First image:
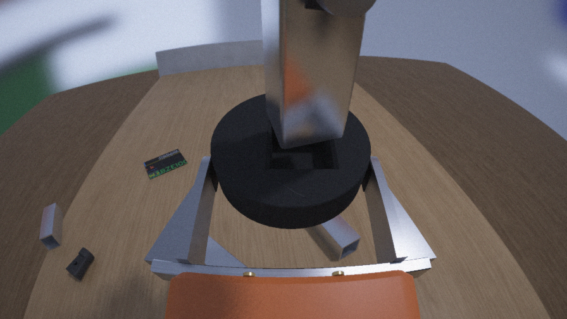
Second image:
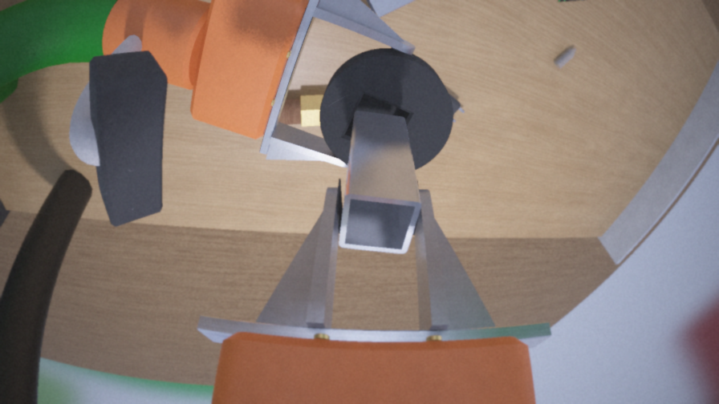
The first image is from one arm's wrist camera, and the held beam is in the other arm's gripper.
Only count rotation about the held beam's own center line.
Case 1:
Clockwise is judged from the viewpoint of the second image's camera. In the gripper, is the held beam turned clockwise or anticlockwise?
clockwise
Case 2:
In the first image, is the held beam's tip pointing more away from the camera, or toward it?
away
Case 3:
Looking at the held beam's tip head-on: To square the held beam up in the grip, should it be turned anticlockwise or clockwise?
clockwise
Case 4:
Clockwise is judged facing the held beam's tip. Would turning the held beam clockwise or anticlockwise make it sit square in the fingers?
clockwise
